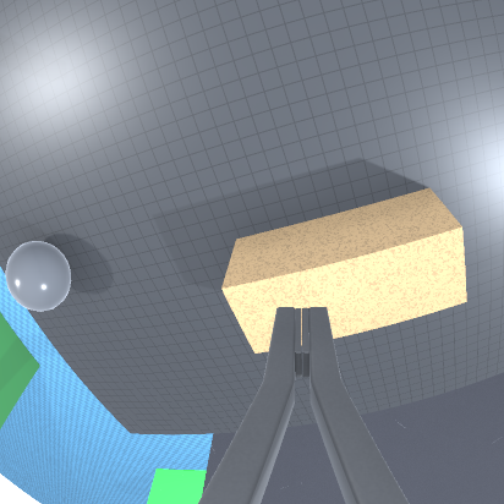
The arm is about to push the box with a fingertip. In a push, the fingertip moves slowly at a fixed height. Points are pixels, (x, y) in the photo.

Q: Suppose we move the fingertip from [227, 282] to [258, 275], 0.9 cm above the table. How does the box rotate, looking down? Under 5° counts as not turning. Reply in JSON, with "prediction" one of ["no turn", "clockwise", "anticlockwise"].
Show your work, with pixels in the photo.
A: In the photo, it goes mostly right.
The center of mass is at [346, 271]. Projected to the push's height, it's at [343, 254].
The push's line passes through the center of mass.
Pushing right, through the center of mass, slides it with almost no turn.
Answer: {"prediction": "no turn"}
